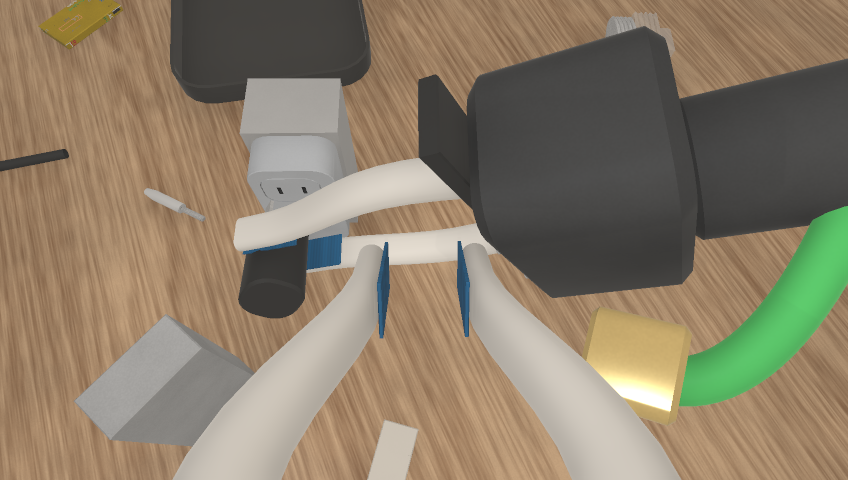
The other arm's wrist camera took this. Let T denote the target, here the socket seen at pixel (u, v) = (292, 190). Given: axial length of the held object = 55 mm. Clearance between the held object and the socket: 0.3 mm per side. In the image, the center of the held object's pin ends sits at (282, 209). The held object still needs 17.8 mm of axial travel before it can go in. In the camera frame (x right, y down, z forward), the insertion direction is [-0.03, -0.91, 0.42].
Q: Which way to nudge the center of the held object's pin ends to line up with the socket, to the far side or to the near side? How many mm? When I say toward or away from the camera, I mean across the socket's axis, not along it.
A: 13 mm to the far side
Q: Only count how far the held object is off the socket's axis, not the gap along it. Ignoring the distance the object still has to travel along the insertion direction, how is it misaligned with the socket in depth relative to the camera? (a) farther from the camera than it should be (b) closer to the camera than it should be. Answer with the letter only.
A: b
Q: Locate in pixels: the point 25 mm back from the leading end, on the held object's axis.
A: (278, 246)
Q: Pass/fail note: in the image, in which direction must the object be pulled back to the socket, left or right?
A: Right
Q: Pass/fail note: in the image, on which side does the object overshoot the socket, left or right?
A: Left
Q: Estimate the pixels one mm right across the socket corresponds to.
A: 2.0
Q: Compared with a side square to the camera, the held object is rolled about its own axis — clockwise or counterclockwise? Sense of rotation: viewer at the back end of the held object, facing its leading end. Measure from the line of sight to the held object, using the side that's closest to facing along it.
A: Clockwise
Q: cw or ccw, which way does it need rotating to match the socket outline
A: ccw
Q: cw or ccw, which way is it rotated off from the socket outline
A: cw
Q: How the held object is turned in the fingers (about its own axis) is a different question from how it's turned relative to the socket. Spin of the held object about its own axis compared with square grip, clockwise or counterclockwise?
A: Counterclockwise
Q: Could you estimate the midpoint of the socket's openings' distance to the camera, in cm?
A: 27.5 cm
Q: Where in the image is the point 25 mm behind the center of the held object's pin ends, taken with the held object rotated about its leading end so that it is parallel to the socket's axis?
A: (277, 256)
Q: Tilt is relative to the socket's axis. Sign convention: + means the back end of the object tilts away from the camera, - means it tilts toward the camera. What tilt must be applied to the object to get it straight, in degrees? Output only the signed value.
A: +19.8
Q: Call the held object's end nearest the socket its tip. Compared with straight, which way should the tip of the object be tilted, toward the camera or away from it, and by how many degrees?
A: Toward the camera, 19.8°
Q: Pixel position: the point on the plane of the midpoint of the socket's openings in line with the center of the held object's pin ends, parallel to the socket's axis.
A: (285, 177)
